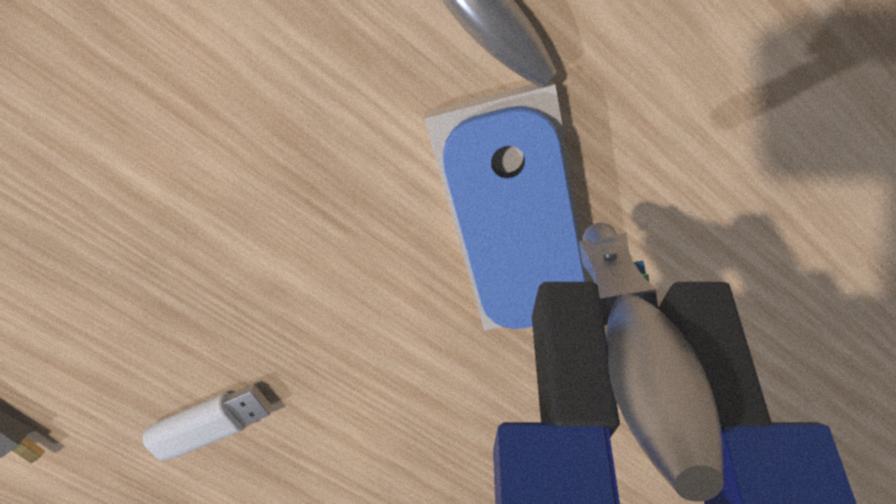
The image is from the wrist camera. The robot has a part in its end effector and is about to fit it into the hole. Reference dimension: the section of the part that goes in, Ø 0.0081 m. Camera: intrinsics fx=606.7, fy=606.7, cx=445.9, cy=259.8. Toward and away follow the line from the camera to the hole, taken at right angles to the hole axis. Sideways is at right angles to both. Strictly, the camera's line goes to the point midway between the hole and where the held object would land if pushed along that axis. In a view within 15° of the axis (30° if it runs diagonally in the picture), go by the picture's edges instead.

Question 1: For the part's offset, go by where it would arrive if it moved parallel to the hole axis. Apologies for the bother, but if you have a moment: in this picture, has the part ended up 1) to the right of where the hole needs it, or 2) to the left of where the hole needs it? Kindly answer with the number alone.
1
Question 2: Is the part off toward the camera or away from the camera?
away from the camera
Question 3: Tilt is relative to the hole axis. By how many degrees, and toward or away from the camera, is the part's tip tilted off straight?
5 degrees, away from the camera.
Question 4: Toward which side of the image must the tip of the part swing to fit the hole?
Left
